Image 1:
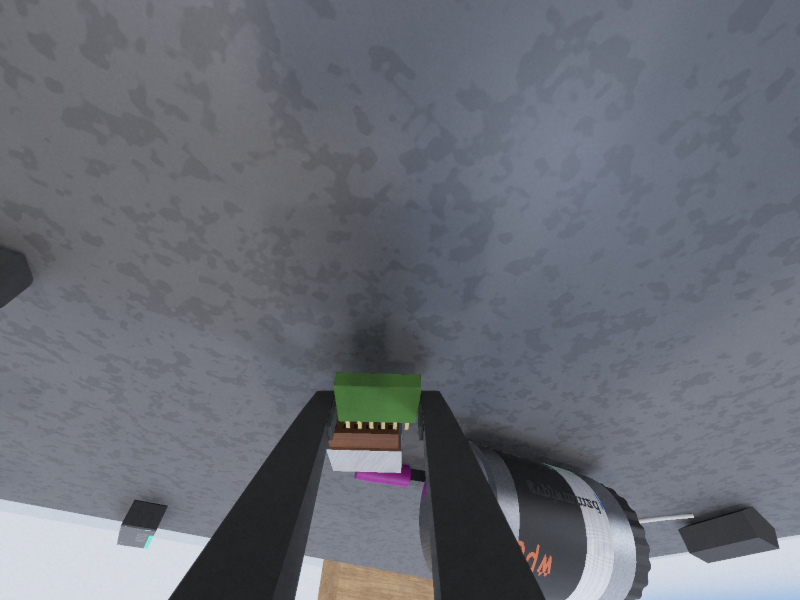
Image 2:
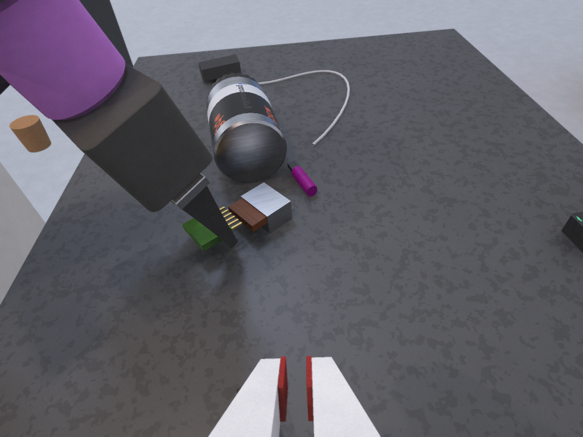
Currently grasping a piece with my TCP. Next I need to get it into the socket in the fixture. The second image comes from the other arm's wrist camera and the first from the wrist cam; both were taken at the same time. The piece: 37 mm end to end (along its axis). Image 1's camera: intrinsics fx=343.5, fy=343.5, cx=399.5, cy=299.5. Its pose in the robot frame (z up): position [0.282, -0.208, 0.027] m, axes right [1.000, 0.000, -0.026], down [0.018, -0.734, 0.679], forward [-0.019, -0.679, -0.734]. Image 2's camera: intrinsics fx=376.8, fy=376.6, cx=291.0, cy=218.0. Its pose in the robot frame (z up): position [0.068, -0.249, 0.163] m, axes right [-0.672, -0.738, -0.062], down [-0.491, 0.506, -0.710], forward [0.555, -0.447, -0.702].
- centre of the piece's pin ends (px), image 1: (377, 427)
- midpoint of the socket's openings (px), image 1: (362, 426)
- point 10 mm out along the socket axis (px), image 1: (360, 414)
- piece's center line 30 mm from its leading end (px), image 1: (377, 390)
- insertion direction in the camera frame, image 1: [0.00, 0.73, 0.68]
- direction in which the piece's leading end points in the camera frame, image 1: [-0.05, 0.72, 0.69]
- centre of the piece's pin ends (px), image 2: (233, 215)
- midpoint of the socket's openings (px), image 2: (240, 219)
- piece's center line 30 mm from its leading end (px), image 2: (200, 233)
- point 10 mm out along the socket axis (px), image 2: (230, 225)
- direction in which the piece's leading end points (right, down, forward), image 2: [0.77, -0.47, 0.43]
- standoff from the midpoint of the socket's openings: 2 mm
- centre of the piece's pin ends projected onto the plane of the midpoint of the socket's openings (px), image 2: (235, 213)
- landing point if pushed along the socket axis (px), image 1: (377, 429)

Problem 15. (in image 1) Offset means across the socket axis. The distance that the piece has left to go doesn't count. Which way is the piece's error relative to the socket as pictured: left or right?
Right

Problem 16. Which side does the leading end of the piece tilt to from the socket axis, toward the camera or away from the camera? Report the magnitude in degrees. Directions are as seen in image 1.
away, 1°

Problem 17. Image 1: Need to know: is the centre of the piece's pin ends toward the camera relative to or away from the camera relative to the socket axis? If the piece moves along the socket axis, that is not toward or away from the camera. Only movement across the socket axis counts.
toward

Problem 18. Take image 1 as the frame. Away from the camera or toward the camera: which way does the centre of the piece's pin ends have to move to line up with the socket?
away

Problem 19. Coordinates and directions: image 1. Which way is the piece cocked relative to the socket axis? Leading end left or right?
left

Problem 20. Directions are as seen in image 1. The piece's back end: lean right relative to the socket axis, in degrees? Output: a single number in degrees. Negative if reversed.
3

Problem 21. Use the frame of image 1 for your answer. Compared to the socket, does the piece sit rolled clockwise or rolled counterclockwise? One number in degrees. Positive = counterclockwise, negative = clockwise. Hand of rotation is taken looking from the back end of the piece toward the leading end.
2

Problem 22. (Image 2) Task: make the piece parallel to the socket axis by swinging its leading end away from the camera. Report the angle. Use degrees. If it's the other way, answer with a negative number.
1

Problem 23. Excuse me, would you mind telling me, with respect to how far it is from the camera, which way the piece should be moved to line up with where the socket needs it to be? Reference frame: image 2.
Nearer the camera

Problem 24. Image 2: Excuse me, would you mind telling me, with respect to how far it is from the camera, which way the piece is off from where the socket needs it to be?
Too far from the camera
